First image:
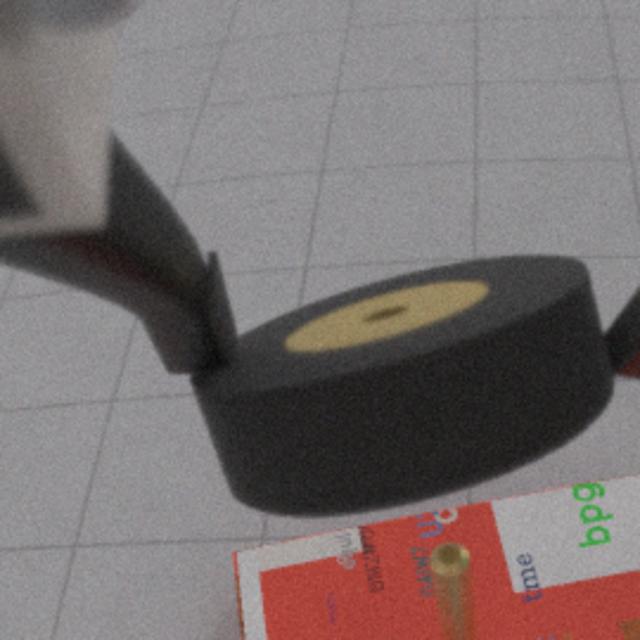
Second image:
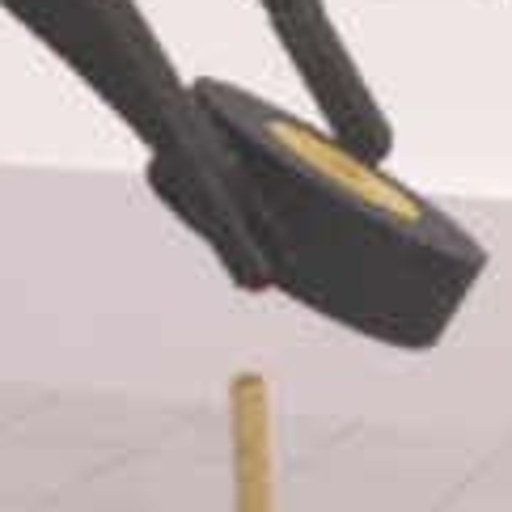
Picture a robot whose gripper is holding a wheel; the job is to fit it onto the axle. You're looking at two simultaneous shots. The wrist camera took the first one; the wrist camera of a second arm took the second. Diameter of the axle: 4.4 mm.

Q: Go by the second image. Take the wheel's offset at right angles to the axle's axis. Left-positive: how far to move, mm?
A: 6 mm
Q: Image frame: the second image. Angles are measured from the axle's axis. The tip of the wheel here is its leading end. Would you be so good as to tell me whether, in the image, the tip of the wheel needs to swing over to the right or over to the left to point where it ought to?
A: It needs to swing 32° over to the right.
